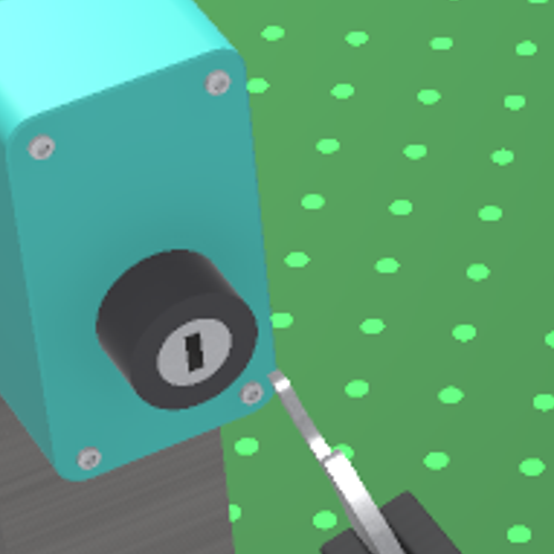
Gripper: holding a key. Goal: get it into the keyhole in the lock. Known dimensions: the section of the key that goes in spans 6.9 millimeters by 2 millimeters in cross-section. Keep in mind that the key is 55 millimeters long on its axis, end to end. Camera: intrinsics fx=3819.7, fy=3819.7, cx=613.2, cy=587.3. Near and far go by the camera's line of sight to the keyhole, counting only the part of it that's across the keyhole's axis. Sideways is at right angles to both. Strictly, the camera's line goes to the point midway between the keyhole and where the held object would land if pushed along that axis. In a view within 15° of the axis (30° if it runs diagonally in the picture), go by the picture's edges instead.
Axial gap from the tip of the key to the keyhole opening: 29.2 mm
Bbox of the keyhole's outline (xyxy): [184, 331, 204, 372]
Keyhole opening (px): (194, 352)
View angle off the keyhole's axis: 46.0 deg
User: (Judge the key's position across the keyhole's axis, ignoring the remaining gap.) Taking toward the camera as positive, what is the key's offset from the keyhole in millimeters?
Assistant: 15.3 mm
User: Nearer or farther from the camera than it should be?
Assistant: nearer
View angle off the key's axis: 45.1 deg
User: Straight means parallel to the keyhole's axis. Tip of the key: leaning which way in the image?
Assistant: Right
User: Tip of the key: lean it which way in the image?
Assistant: Left
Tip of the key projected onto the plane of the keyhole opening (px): (188, 268)
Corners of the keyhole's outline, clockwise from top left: (184, 337), (199, 331), (204, 366), (188, 372)
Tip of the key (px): (275, 376)
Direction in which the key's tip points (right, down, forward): [-0.43, -0.64, 0.64]
